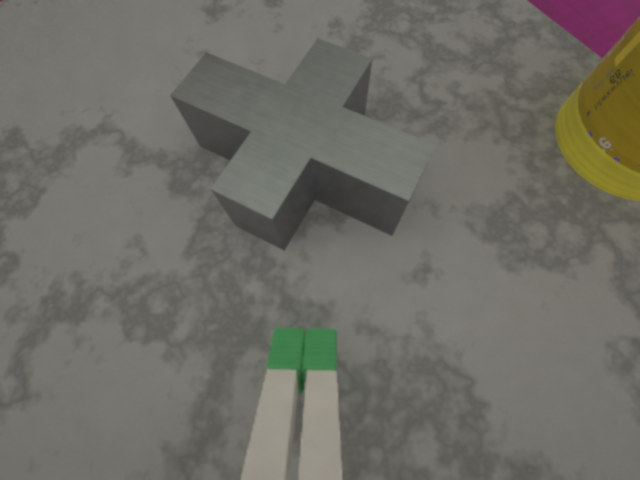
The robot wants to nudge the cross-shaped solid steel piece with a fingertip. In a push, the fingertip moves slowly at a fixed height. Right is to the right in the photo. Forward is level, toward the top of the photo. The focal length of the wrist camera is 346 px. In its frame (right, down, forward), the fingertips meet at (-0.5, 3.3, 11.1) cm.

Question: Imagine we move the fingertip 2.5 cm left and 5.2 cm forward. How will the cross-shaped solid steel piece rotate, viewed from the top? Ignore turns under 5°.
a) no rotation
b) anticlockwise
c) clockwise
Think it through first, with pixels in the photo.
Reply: The push goes from (305, 342) to (242, 197).
In the photo, it goes mostly up.
The center of mass is at (300, 145). Projected to the push's height, it's at (301, 149).
The push's line passes left of the center of mass.
Pushing up, left of the center of mass, turns it clockwise.
Answer: c

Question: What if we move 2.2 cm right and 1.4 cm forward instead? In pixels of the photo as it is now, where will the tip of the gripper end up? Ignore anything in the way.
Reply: (372, 298)

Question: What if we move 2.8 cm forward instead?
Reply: (306, 257)
